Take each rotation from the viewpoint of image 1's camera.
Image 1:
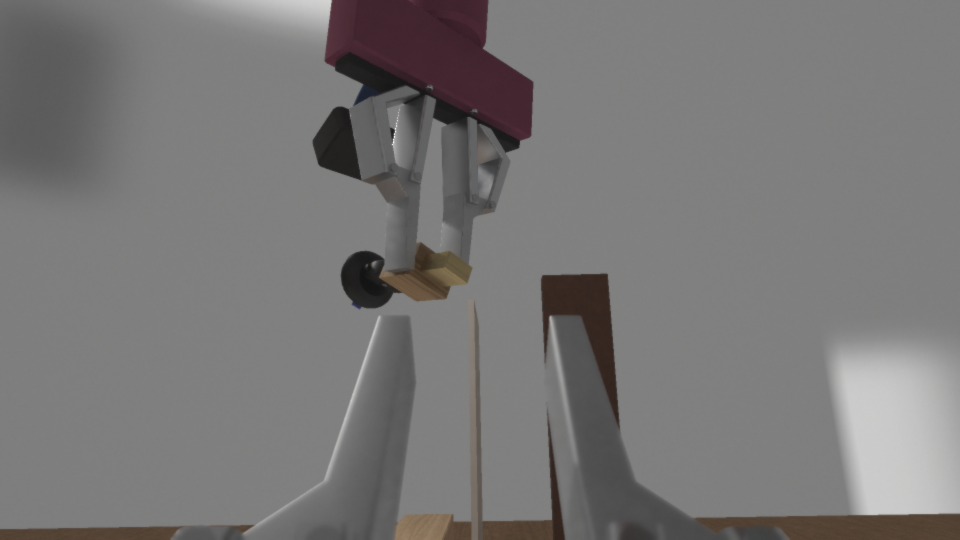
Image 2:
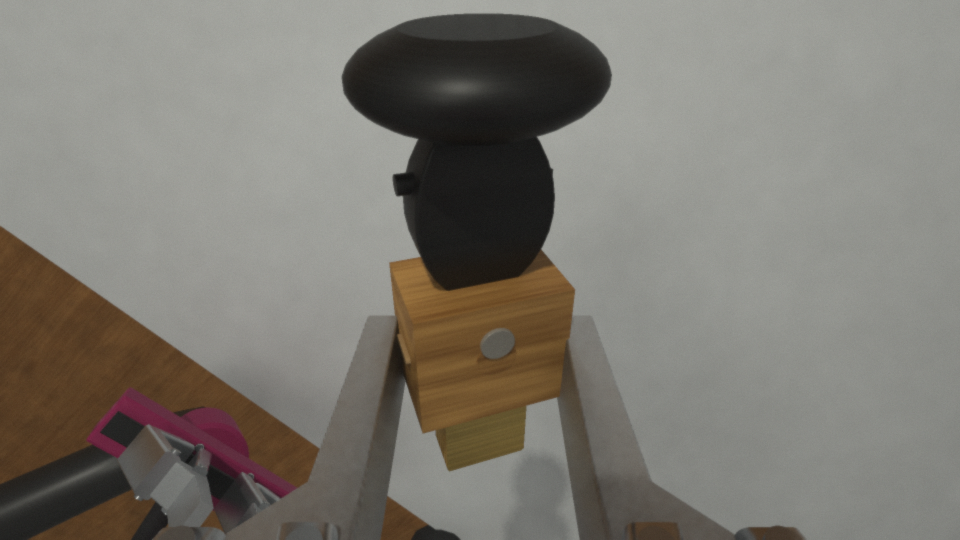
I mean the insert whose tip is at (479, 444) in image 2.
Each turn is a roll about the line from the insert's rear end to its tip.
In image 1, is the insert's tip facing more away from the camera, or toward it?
toward
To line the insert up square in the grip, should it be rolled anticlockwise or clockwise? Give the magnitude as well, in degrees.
19° anticlockwise
